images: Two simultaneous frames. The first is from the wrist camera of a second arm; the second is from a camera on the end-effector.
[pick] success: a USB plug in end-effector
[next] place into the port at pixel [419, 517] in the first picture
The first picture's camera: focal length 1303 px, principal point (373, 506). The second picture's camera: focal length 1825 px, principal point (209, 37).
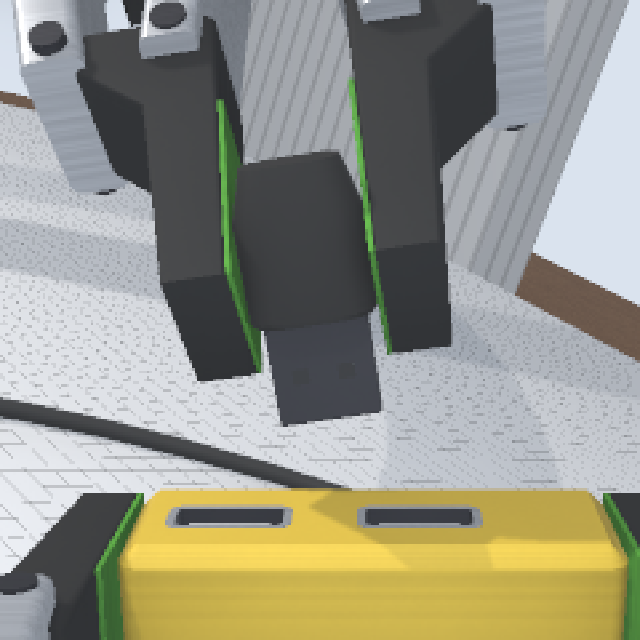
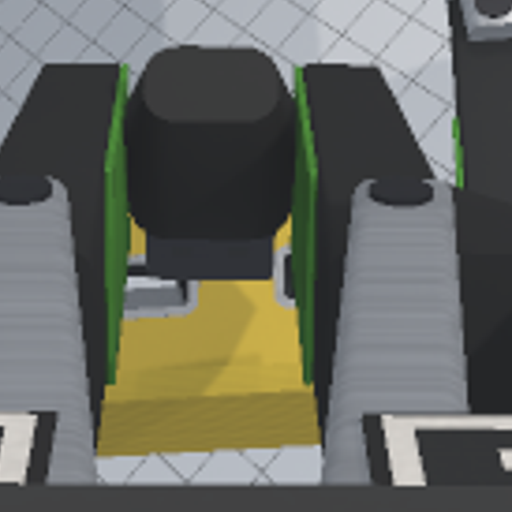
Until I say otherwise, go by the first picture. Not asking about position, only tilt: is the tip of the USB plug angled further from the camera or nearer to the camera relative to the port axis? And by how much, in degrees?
further, 1°

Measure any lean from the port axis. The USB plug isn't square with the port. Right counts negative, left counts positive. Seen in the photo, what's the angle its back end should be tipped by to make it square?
-9°

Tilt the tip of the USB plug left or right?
Left

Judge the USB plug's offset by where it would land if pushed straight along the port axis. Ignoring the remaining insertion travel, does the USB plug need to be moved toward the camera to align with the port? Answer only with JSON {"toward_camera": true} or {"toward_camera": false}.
{"toward_camera": true}

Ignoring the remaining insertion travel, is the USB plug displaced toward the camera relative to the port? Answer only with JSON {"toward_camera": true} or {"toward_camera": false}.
{"toward_camera": false}

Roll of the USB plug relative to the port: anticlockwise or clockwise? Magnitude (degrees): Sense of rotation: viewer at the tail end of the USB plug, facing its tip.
0°

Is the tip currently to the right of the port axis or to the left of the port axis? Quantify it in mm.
left, 10.3 mm

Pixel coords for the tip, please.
(332, 414)

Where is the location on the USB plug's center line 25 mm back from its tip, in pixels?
(295, 202)

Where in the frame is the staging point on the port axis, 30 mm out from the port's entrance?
(422, 264)

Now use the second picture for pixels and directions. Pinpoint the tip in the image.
(210, 260)

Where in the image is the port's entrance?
(127, 287)

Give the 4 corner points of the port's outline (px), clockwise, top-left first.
(68, 268), (189, 260), (188, 306), (66, 314)

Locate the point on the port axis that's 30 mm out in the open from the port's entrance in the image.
(66, 132)

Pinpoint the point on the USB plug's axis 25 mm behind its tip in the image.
(210, 114)

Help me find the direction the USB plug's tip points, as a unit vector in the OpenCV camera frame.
[0.00, 0.59, 0.81]

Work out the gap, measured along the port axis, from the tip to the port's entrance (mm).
11.5 mm

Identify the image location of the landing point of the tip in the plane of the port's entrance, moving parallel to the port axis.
(227, 314)

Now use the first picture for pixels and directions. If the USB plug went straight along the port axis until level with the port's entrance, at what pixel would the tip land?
(333, 505)
